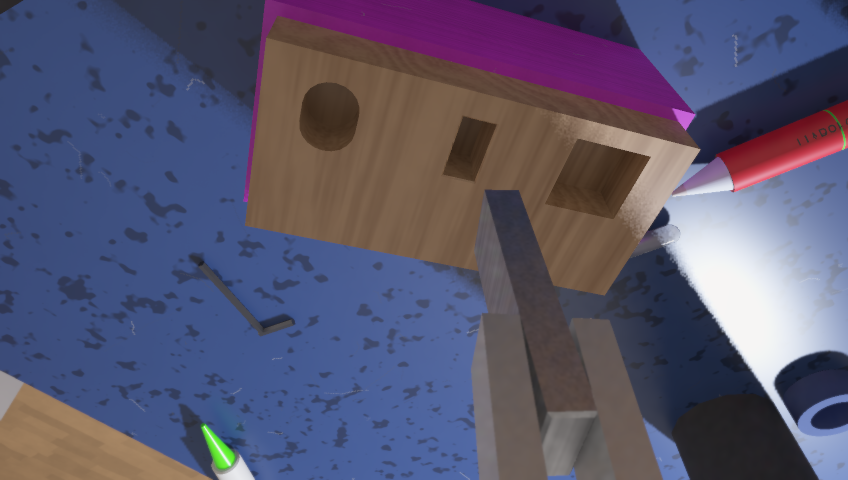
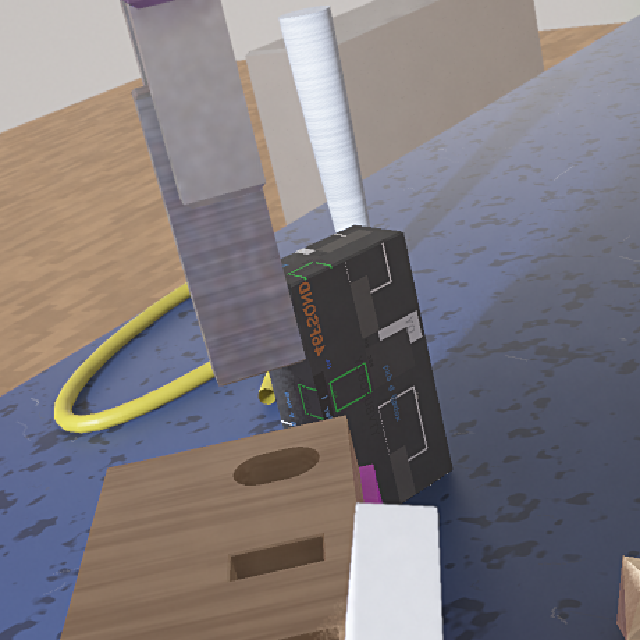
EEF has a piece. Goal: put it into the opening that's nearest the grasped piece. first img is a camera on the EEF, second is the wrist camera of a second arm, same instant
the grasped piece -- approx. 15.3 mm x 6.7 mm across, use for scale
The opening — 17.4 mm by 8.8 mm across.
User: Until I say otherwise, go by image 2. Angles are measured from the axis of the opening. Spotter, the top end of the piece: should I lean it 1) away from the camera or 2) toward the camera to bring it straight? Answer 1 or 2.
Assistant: 1
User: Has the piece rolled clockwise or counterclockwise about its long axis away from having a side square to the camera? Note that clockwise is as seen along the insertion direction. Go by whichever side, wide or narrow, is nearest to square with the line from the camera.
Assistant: counterclockwise
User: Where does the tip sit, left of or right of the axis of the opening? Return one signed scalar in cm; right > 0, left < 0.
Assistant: 0.6
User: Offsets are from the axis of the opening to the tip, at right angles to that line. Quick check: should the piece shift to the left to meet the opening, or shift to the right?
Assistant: It should shift to the left.
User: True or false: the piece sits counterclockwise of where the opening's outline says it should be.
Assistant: True.
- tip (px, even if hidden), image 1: (495, 219)
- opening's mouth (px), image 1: (469, 151)
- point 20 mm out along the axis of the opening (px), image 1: (476, 195)
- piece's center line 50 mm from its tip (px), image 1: (560, 447)
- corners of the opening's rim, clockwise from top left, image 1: (463, 117), (497, 125), (474, 182), (442, 175)
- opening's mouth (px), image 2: (276, 557)
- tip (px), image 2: (259, 367)
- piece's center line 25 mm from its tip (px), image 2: (222, 232)
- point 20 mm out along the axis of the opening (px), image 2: (249, 462)
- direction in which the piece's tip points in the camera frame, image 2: [0.19, 0.88, 0.44]
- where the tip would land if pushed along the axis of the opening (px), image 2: (308, 549)
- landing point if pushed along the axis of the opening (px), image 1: (476, 130)
